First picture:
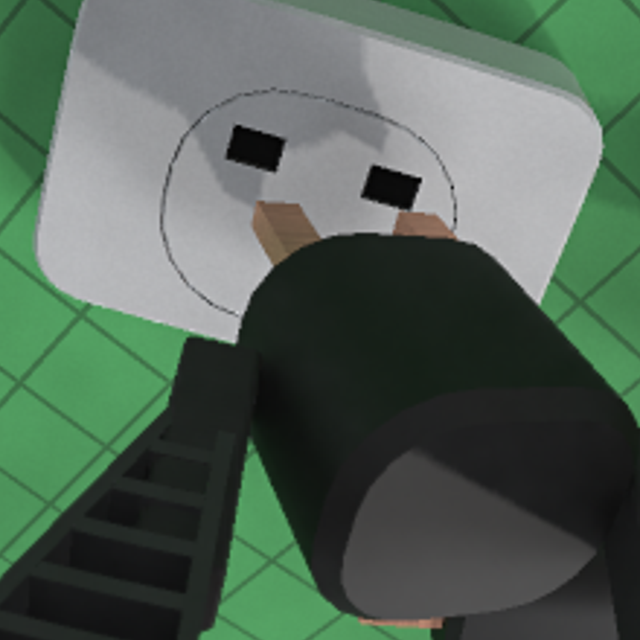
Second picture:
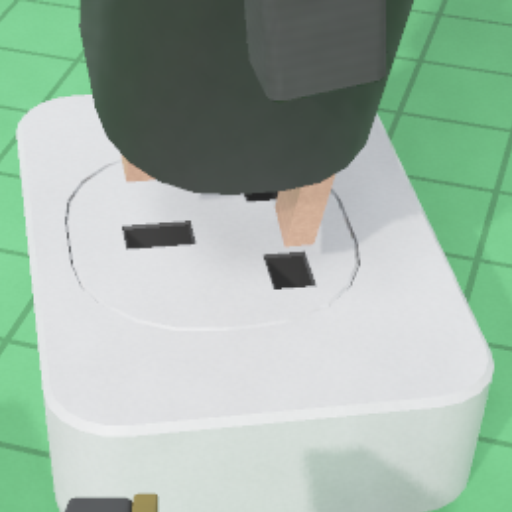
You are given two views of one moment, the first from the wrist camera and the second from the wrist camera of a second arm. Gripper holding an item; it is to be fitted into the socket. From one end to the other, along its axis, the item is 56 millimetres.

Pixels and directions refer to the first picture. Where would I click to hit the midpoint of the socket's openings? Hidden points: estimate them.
(306, 221)
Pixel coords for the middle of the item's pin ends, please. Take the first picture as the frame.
(330, 275)
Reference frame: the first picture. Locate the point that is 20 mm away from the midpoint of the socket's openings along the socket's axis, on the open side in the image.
(298, 281)
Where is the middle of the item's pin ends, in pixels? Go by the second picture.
(208, 166)
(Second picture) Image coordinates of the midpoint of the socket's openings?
(210, 231)
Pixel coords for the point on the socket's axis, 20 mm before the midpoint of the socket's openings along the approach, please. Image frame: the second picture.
(212, 99)
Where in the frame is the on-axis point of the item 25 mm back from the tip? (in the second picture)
(232, 20)
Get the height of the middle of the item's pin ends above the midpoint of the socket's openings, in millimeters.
13.2 mm
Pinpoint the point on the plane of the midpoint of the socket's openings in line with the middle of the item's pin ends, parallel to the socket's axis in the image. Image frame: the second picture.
(207, 250)
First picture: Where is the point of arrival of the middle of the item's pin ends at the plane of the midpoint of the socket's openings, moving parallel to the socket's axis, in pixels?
(334, 236)
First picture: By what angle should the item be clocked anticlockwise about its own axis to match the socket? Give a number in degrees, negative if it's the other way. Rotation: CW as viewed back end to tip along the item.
-3.3
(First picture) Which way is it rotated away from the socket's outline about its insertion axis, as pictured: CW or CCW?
CCW
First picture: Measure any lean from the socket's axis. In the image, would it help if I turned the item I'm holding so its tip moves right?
Yes
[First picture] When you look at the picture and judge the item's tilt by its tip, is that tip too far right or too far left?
The tip is too far left.
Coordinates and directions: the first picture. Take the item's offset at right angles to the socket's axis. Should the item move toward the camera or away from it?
toward
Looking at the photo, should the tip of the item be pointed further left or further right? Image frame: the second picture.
It should be pointed further right.
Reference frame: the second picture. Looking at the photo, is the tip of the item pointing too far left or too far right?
It's pointing too far left.
